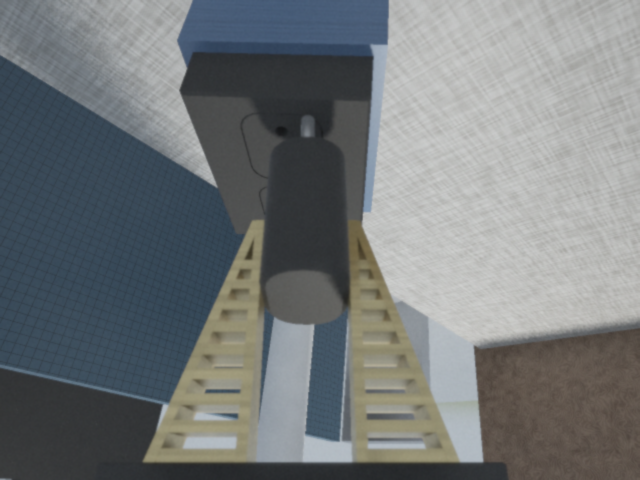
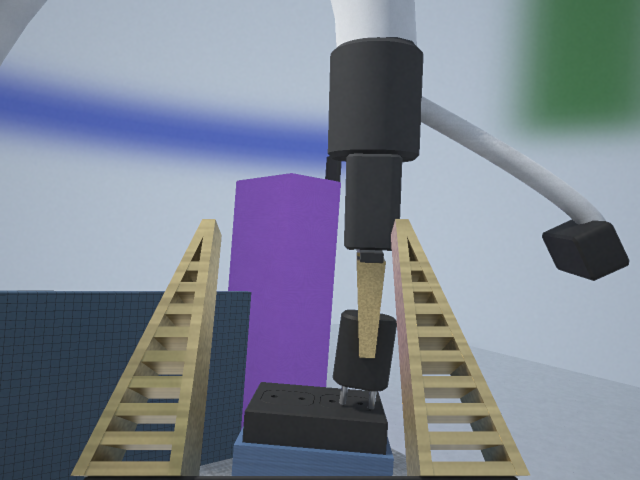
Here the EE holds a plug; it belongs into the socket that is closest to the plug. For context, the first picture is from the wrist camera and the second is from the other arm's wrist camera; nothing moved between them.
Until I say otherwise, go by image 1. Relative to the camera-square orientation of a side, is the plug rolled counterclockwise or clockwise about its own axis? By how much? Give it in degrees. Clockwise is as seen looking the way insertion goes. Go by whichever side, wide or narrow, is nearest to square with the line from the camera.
Counterclockwise, 2 degrees
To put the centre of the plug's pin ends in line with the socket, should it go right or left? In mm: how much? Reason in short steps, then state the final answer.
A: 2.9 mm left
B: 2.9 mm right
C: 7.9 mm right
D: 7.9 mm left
Leading end at (308, 140), socket at (284, 150)
Gap along the axis ≈ 0.9 mm
Pushed straight in, it lands at (308, 138)
Its miss has a component of 22.1 px right
Scale that way ≈ 2.79 px/mm
Offset = 22.1 / 2.79 = 7.9 mm
=> D
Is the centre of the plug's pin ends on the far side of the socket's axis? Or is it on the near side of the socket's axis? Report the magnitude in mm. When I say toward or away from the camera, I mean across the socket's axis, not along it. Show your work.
Image 1: leading end at (308, 140), socket at (284, 150)
Image 2: leading end at (356, 406), socket at (346, 402)
Let g be the gap along the axis, d the offset away from image 1's camera, and s the offset to the right in image 1
s ≈ 7.9 mm
In image 1 it looks -4.8 mm out along the axis: 0.76 g + 0.65 d - 0.02 s = -4.8
In image 2 it looks 7.0 mm across the axis (right is positive): -0.99 d - 0.15 s = 7.0
Solving: g = 1.0 mm, d = -8.3 mm
=> Near side, 8.3 mm
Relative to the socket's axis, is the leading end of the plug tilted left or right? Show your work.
Leading end at (308, 140)
50 mm back along its center line: (306, 262)
If it were straight, that would be at (290, 267)
The difference has a component of 13.8 px right
At about 3.42 px/mm, that's 13.8 / 3.42 = 4.0 mm
Its back end leans asin(4.0 / 50) = 5° that way, so its leading end points left
=> Left
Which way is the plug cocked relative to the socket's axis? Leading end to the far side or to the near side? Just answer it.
Far side
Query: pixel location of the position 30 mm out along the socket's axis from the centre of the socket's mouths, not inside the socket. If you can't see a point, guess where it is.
(272, 218)
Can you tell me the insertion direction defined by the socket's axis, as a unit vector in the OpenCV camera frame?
[0.09, -0.86, 0.50]
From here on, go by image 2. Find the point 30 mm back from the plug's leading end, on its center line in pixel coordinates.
(362, 362)
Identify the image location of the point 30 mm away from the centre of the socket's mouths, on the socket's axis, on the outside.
(349, 358)
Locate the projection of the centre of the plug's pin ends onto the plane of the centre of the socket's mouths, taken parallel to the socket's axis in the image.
(356, 407)
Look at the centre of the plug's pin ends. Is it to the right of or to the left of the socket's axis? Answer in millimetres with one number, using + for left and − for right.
-7.1
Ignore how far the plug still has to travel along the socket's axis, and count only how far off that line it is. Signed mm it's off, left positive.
-7.1 mm
